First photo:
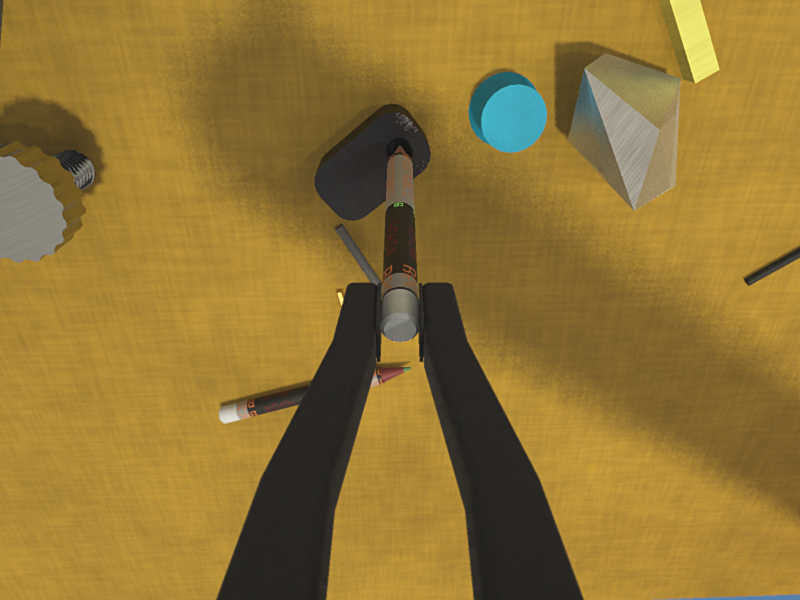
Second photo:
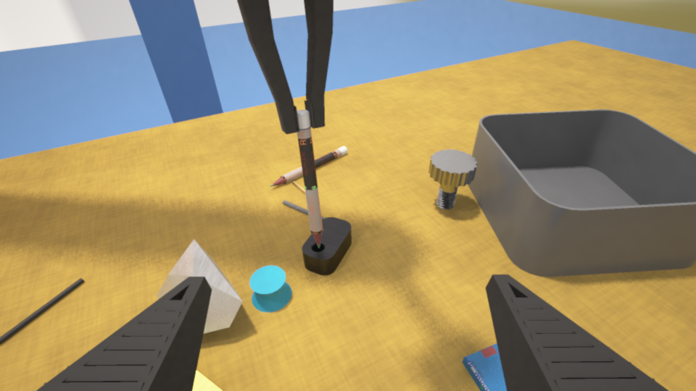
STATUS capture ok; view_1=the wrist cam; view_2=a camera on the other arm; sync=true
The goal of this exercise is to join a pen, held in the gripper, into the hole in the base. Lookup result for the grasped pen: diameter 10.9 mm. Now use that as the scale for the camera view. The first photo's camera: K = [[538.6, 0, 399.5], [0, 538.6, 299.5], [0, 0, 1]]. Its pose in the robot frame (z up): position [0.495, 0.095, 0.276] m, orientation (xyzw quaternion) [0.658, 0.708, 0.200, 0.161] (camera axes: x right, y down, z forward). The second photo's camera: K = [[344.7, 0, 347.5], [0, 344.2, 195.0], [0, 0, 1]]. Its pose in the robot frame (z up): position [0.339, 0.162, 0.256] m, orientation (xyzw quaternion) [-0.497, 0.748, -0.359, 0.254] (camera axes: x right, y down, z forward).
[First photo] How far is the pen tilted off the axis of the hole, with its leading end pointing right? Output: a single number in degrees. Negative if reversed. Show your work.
Leading end at (400, 146)
50 mm back along its center line: (400, 198)
If it were straight, that would be at (404, 179)
The difference has a component of 4.5 px left
At about 2.59 px/mm, that's 4.5 / 2.59 = 1.7 mm
Its tail end leans asin(1.7 / 50) = 2° that way, so its leading end points right
Answer: 2
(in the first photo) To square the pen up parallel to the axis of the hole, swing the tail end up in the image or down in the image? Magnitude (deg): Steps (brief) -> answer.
Leading end at (400, 146)
50 mm back along its center line: (400, 198)
If it were straight, that would be at (404, 179)
The difference has a component of 19.8 px down in the image
At about 2.51 px/mm, that's 19.8 / 2.51 = 7.9 mm
Its tail end leans asin(7.9 / 50) = 9° that way, so its leading end points up in the image
Answer: Up, 9°
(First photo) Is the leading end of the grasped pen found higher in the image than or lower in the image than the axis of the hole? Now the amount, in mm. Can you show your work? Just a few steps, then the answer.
Leading end at (400, 146), hole at (399, 152)
Gap along the axis ≈ 2.0 mm
Pushed straight in, it lands at (399, 145)
Its miss has a component of 6.6 px up in the image
Scale that way ≈ 2.16 px/mm
Offset = 6.6 / 2.16 = 3.1 mm
Answer: Higher, 3.1 mm
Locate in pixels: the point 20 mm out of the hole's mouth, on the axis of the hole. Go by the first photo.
(400, 164)
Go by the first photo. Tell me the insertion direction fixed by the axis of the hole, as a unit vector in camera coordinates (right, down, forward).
[-0.03, -0.49, 0.87]
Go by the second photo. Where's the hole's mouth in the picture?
(318, 246)
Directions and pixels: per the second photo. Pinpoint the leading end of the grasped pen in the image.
(319, 247)
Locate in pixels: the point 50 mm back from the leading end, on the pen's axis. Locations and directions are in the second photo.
(312, 200)
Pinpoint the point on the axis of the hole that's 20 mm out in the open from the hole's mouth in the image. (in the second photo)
(316, 231)
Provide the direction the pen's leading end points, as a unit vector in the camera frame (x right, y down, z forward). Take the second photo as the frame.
[0.06, 0.87, 0.48]
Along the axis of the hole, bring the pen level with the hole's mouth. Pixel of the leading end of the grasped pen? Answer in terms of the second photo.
(319, 249)
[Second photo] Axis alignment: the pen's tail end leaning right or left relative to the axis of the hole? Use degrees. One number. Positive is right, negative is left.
-1
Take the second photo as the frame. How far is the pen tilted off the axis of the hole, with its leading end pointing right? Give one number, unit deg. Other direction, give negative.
1
